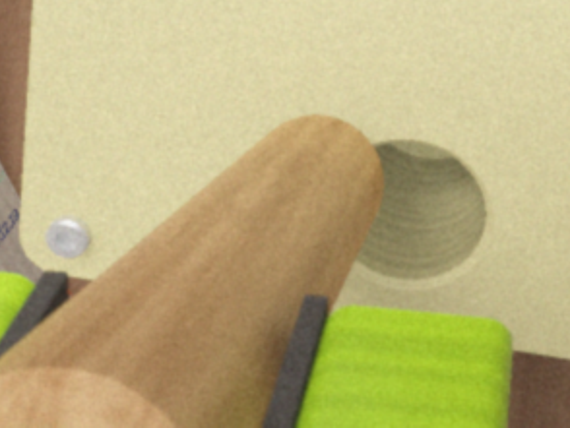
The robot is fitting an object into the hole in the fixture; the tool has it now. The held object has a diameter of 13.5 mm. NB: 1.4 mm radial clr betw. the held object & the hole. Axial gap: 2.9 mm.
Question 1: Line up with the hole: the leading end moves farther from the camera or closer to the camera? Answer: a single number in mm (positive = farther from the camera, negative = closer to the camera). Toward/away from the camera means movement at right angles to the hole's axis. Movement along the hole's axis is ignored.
3

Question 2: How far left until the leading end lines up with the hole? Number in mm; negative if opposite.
-10

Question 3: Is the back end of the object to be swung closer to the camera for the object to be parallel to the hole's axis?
No

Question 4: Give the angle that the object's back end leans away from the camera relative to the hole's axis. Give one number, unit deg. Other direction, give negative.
-21

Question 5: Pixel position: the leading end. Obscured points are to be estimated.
(317, 180)

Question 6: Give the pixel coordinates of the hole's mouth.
(406, 216)

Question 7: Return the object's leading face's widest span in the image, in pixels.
105

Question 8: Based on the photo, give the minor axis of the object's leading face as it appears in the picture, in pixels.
103

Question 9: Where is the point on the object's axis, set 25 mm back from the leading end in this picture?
(273, 238)

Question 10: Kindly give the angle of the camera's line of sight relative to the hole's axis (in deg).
33

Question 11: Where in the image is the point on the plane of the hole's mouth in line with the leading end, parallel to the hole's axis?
(322, 165)
